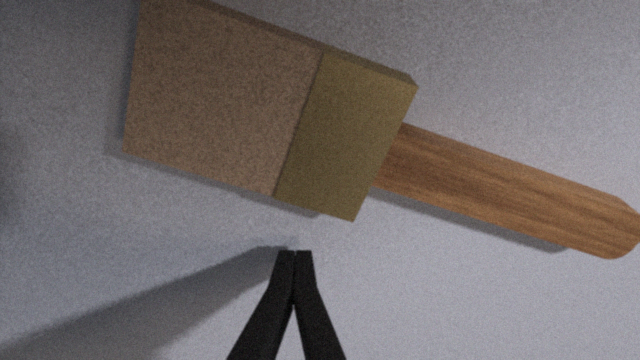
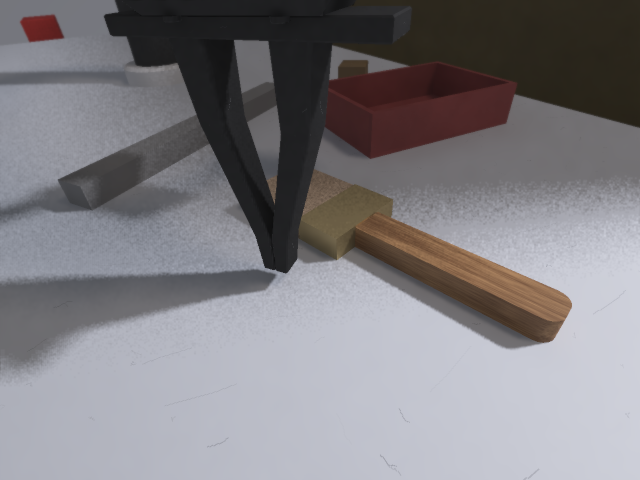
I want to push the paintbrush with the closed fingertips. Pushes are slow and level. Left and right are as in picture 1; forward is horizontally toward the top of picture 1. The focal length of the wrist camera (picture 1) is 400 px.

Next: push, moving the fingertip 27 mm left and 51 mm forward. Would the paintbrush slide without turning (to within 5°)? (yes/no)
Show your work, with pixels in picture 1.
The push goes from [295, 262] to [196, 124].
In picture 1, it goes mostly up.
The center of mass is at [365, 146].
The push's line passes left of the center of mass.
Pushing up, left of the center of mass, turns it clockwise.
Answer: no
